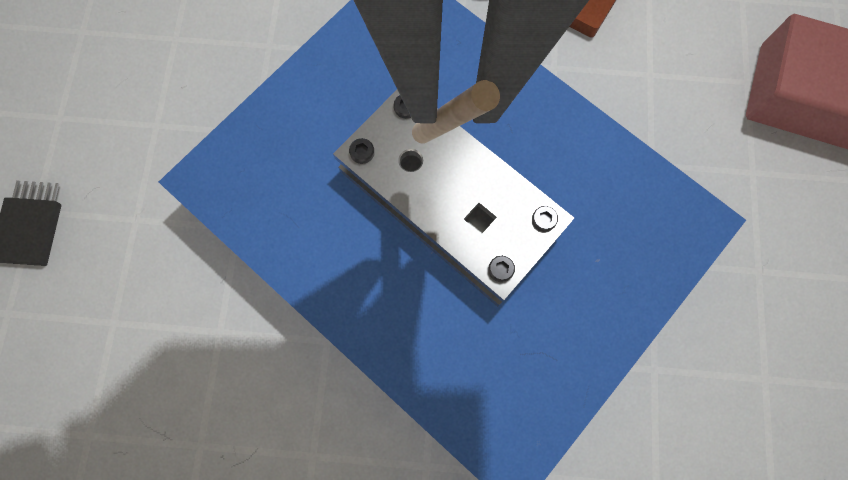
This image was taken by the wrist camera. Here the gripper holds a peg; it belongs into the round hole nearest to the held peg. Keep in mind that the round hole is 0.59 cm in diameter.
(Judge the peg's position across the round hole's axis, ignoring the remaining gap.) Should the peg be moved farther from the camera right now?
Yes

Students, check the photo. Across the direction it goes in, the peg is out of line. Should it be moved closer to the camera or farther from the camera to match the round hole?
Farther

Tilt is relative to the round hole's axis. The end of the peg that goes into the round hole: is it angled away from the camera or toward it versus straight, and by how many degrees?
Away from the camera, 17°

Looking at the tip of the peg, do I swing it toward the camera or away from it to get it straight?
Toward

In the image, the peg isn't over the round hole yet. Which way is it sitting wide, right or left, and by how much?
Right, 3.0 mm

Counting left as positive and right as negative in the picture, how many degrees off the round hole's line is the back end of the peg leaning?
-15°
